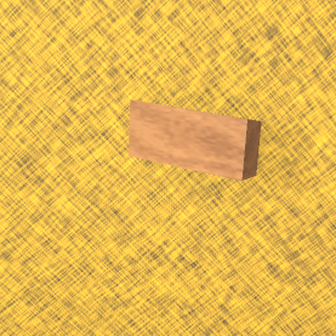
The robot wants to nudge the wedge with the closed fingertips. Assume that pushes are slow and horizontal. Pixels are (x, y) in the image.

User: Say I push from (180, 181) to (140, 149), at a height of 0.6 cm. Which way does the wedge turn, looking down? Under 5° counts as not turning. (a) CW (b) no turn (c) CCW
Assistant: a

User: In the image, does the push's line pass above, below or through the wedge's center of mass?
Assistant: Below it

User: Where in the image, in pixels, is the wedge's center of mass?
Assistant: (207, 141)

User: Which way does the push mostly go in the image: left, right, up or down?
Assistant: left
